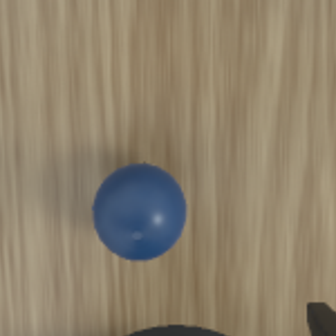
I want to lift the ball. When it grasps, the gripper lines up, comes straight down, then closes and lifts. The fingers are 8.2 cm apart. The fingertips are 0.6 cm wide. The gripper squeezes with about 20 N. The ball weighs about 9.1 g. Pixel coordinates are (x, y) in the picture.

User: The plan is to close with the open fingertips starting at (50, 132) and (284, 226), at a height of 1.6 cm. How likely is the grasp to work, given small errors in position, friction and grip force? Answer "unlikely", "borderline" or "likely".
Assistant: unlikely
